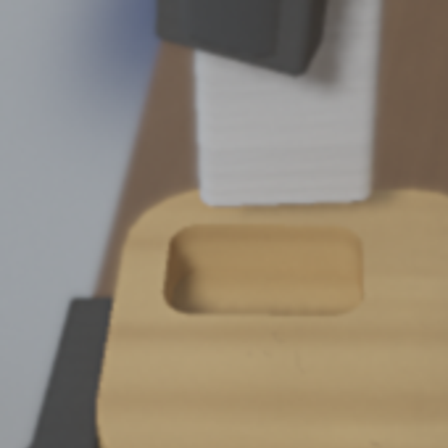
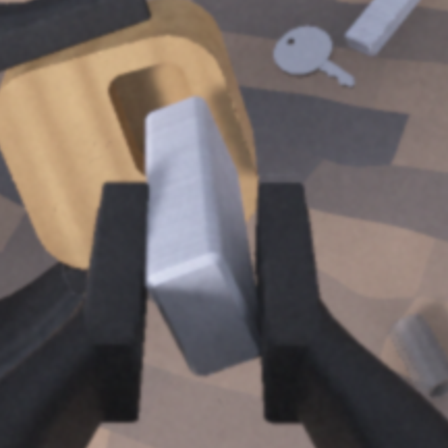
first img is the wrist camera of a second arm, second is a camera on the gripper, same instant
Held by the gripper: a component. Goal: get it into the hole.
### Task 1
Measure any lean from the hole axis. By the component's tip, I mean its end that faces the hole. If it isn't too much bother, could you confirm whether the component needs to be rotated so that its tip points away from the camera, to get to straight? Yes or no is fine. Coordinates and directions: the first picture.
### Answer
Yes

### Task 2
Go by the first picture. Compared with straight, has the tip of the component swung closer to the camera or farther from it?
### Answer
closer

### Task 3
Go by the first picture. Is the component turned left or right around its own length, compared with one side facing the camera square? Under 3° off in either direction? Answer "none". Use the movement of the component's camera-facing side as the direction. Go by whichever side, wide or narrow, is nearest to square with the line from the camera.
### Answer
right

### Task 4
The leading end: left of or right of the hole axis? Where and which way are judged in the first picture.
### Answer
right

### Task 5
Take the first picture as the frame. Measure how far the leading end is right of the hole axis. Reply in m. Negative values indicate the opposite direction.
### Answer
0.0020

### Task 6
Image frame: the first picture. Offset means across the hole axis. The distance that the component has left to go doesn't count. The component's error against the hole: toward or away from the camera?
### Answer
Away

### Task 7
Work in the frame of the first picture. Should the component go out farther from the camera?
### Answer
No

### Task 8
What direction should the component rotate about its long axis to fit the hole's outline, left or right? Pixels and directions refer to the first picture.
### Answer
left

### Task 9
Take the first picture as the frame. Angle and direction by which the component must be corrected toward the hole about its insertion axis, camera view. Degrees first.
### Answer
5° clockwise

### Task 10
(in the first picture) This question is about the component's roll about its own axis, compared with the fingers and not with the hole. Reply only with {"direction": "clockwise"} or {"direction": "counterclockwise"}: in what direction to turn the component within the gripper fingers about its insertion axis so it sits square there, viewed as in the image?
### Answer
{"direction": "clockwise"}

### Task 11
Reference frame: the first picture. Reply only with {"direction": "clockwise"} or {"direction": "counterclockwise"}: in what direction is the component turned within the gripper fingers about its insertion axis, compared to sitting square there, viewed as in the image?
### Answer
{"direction": "counterclockwise"}
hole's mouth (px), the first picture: [264, 268]
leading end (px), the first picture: [284, 178]
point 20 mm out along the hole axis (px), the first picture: [260, 98]
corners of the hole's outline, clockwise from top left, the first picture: [171, 223], [362, 225], [365, 316], [159, 314]
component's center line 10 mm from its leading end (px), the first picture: [285, 90]
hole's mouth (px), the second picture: [159, 121]
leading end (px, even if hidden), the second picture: [192, 145]
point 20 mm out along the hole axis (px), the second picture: [155, 189]
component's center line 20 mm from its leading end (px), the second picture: [198, 220]
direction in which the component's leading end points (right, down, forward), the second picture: [-0.07, -0.40, 0.91]
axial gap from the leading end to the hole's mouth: 0.0070 m
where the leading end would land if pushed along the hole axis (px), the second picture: [192, 123]
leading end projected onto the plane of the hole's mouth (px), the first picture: [284, 234]

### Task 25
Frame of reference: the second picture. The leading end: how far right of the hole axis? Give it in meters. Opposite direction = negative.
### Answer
0.0050

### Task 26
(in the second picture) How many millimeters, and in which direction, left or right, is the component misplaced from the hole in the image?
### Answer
5.0 mm, right
